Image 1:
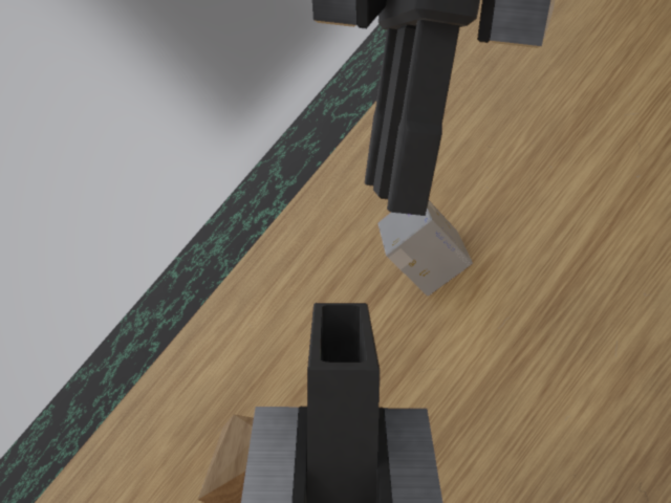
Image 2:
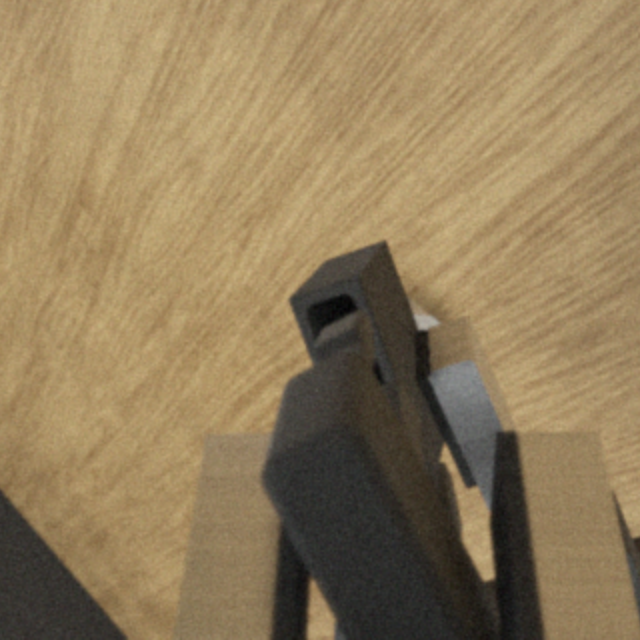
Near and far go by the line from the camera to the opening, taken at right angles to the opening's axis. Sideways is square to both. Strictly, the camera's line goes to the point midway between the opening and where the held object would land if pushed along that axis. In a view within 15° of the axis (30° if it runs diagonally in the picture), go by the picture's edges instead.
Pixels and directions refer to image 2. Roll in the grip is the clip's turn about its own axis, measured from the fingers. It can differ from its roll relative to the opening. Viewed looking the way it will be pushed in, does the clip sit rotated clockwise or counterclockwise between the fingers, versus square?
counterclockwise
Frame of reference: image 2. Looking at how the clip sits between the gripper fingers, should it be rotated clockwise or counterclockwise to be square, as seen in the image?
Clockwise
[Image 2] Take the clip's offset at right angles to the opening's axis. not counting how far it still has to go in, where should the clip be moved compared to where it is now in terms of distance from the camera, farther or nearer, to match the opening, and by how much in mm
farther, 7.6 mm
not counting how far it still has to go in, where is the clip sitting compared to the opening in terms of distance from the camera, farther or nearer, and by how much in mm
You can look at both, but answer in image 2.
nearer, 7.6 mm
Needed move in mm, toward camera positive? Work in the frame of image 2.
-7.6 mm
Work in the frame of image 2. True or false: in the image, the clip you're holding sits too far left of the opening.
False
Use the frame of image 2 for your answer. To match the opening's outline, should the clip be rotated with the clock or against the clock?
with
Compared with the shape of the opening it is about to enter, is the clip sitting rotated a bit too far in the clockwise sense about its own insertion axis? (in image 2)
No
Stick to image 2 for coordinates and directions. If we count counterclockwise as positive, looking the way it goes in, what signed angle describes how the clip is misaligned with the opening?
7°
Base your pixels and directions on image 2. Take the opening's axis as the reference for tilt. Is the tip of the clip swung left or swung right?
It's swung left.
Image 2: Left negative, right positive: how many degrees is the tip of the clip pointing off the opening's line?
-7°
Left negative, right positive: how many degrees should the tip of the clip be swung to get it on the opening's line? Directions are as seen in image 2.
7°
